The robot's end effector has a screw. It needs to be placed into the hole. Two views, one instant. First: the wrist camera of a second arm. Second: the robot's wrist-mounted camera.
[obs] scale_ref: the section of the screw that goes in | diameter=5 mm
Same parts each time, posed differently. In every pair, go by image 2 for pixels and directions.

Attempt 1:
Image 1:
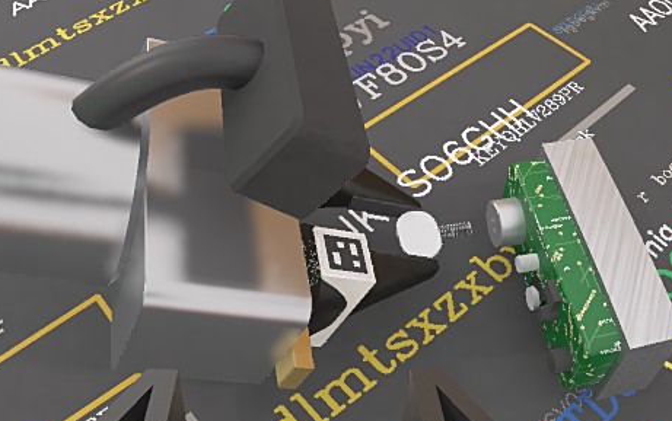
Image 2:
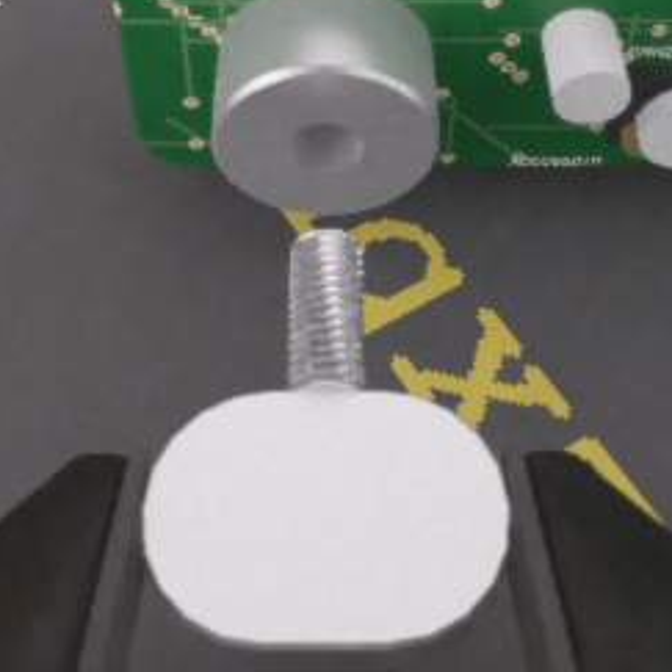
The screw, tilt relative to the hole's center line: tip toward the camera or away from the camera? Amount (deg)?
0 degrees
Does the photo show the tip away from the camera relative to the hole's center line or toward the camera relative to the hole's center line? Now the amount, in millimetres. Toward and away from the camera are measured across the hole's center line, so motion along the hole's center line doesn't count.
0 mm

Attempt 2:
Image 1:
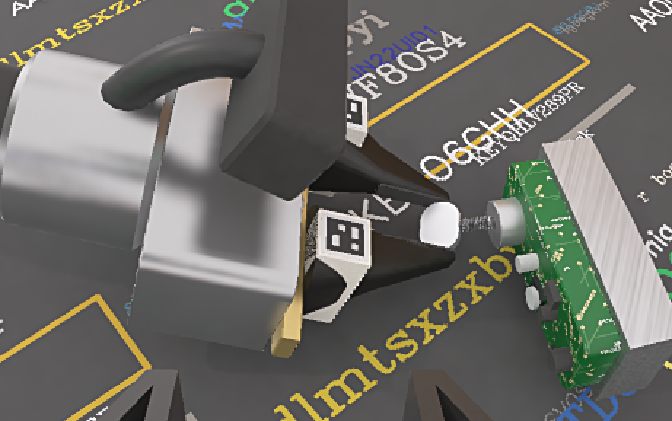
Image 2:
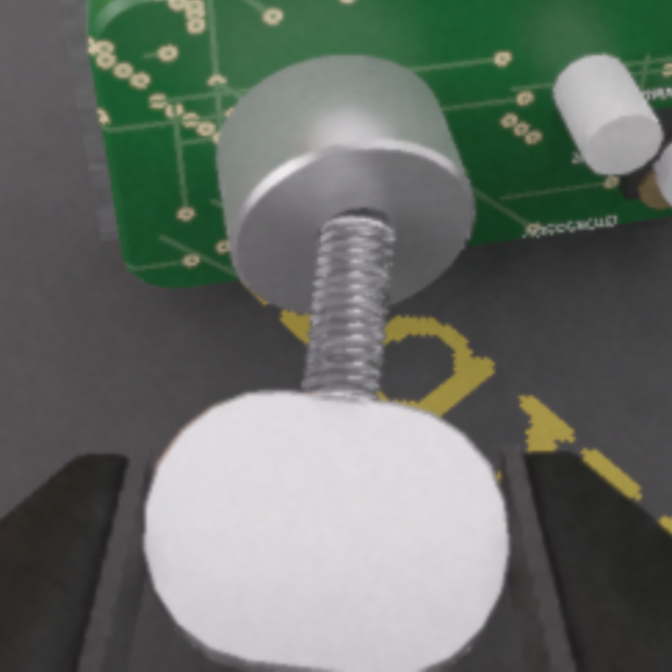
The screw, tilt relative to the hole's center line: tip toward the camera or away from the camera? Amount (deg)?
toward, 16 degrees
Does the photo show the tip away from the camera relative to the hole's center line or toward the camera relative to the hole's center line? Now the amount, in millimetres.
toward, 2 mm

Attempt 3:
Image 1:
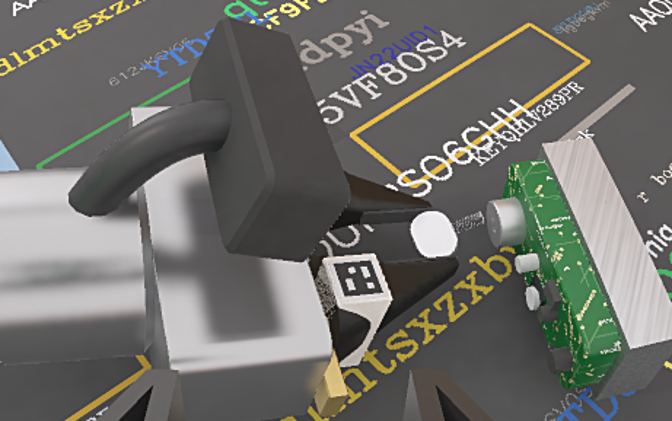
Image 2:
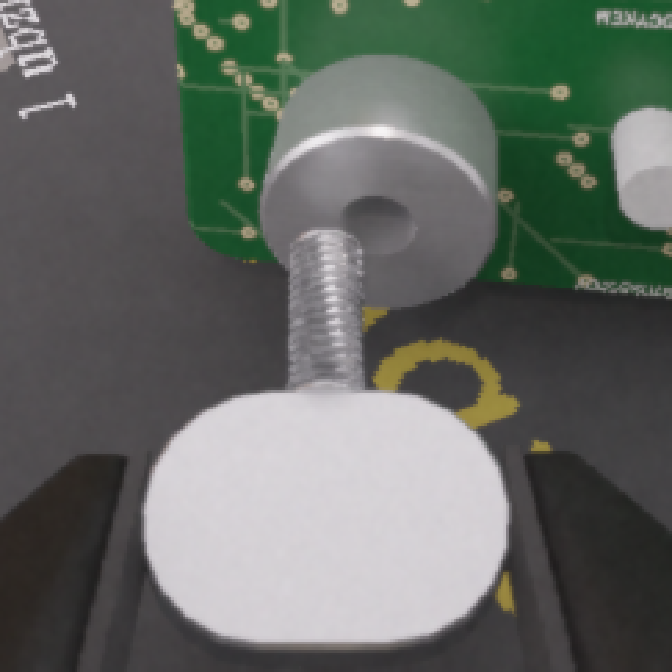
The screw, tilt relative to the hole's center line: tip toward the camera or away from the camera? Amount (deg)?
toward, 11 degrees
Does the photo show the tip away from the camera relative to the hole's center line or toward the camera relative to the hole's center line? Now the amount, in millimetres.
0 mm

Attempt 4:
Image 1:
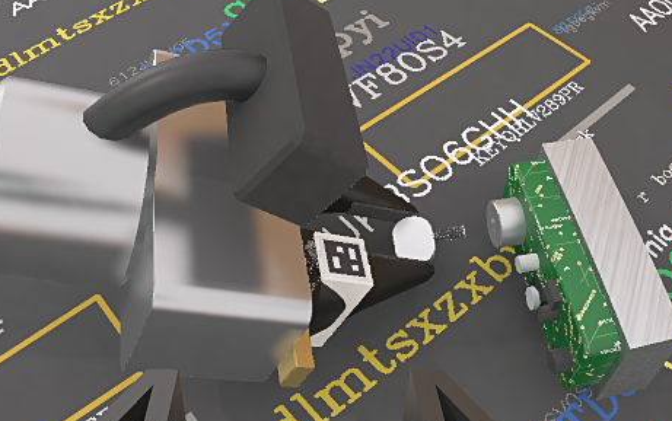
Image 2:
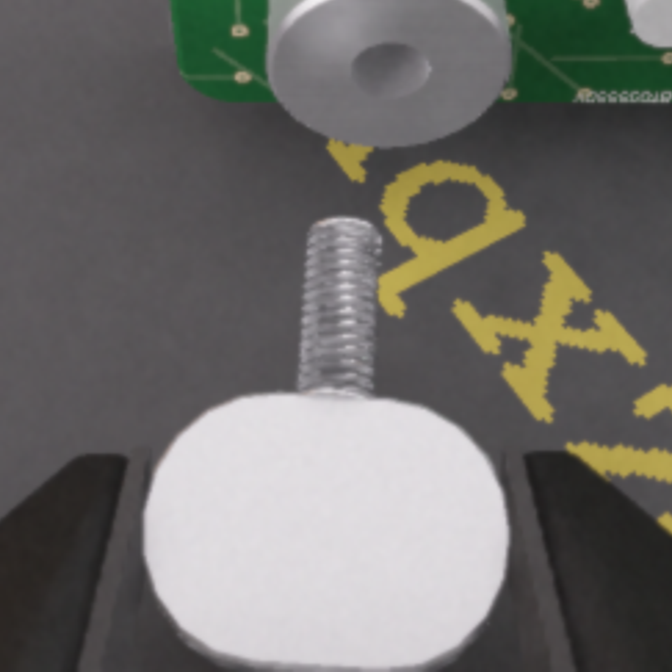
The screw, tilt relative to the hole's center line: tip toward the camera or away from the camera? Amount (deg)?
toward, 10 degrees
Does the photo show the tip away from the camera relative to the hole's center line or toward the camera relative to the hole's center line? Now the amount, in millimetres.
away, 6 mm
